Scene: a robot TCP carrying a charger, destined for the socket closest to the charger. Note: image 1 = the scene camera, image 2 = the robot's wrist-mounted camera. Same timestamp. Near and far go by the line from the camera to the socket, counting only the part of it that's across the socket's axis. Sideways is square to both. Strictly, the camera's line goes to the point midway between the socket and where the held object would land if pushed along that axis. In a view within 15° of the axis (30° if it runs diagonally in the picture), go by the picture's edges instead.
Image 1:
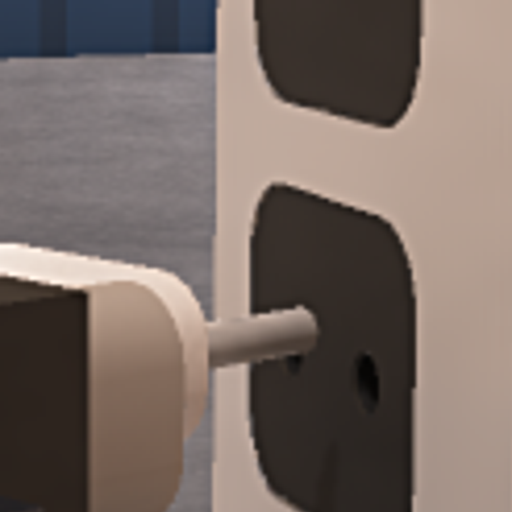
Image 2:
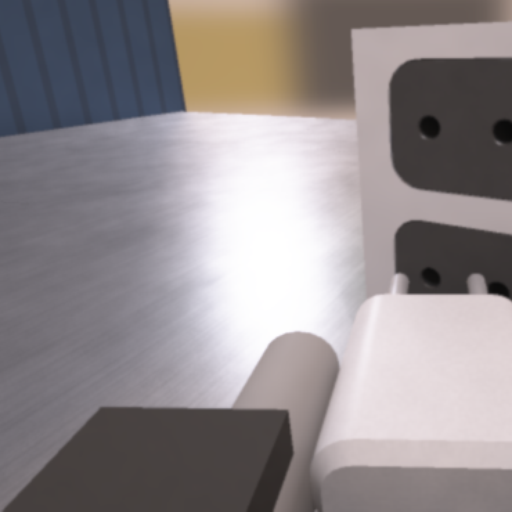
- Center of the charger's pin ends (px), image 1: (236, 316)
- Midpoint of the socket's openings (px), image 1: (326, 365)
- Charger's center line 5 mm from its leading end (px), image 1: (199, 322)
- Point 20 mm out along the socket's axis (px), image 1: (134, 377)
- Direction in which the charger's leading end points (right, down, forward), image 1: [0.73, -0.08, 0.68]
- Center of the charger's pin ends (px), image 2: (437, 280)
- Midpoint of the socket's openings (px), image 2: (463, 285)
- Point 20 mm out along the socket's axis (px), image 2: (433, 326)
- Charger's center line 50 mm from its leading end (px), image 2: (439, 461)
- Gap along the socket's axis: 0.8 cm
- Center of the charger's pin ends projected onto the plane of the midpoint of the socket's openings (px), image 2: (449, 266)
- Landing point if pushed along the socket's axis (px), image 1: (311, 312)

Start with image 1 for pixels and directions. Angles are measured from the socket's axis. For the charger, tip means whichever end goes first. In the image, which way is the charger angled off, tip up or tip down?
Tip up

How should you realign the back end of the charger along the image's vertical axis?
Tilt it up

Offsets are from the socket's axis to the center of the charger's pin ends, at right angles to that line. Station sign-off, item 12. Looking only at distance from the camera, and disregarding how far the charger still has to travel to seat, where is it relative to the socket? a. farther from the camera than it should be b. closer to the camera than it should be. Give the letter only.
a

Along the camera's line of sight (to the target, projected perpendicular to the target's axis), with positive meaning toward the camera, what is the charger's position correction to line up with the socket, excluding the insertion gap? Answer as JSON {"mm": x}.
{"mm": 3}

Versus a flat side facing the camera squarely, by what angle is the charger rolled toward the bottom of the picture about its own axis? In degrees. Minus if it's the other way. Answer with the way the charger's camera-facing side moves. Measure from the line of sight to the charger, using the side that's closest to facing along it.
+14

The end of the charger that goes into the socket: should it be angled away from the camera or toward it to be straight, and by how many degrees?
Toward the camera, 23°

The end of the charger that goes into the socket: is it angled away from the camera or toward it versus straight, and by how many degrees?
Away from the camera, 23°
